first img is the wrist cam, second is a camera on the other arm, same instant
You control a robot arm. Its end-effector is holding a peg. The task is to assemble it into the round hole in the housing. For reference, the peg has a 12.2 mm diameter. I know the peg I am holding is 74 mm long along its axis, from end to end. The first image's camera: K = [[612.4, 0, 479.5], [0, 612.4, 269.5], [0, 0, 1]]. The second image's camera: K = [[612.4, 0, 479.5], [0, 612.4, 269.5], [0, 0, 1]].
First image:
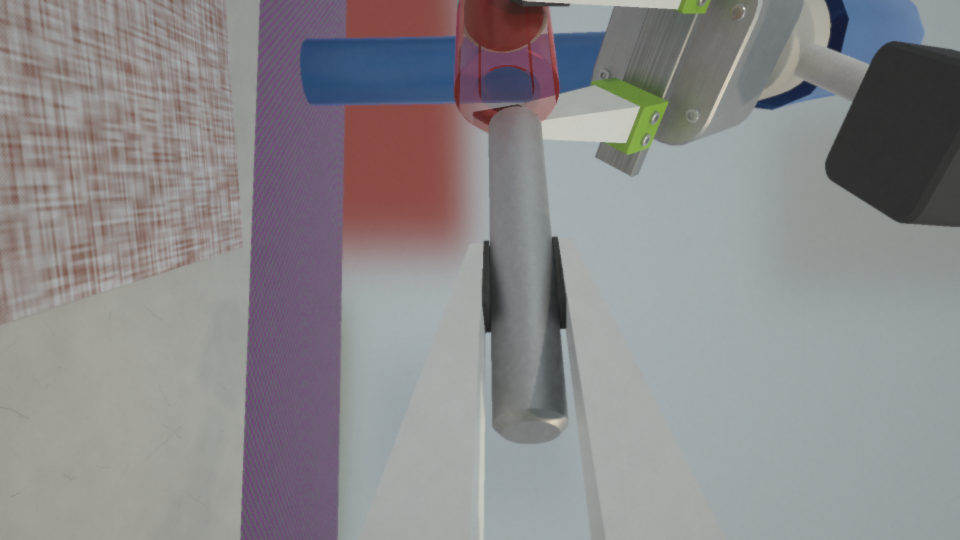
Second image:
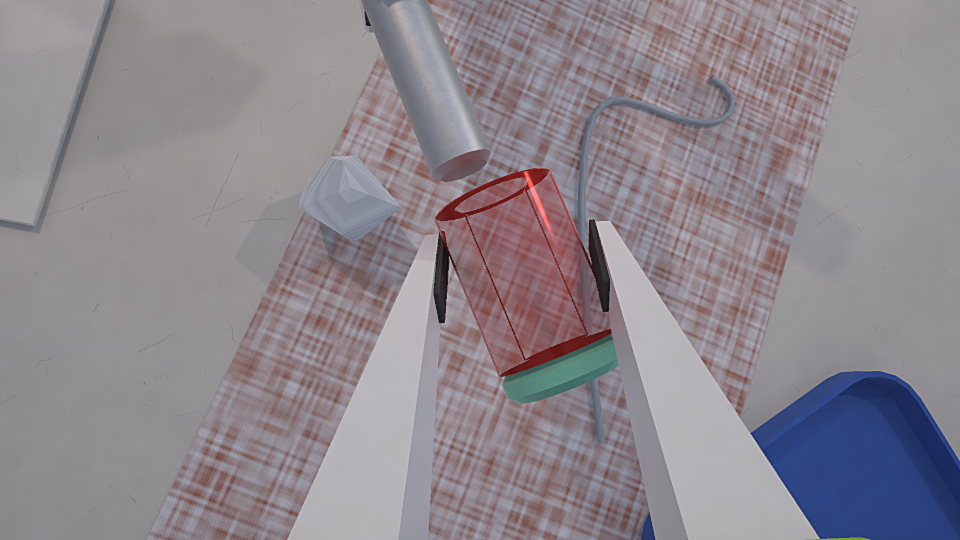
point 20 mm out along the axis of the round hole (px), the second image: (453, 103)
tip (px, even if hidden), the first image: (514, 124)
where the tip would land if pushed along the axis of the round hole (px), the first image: (513, 107)
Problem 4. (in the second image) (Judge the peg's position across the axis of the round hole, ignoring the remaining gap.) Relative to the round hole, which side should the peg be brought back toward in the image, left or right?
Right
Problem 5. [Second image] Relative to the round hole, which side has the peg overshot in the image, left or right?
Left
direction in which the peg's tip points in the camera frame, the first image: [0.00, -0.80, 0.60]
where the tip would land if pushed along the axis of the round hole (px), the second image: (476, 199)
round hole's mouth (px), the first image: (506, 94)
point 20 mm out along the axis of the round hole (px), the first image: (509, 154)
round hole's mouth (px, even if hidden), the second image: (492, 195)
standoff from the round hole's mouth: 5.9 mm
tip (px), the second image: (464, 171)
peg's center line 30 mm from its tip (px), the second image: (407, 32)
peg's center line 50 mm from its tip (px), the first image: (524, 305)
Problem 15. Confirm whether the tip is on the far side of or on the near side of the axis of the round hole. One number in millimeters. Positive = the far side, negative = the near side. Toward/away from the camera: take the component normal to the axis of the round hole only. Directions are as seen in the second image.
-2.7
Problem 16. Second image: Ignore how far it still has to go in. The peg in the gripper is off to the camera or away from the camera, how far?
To the camera, 2.7 mm.
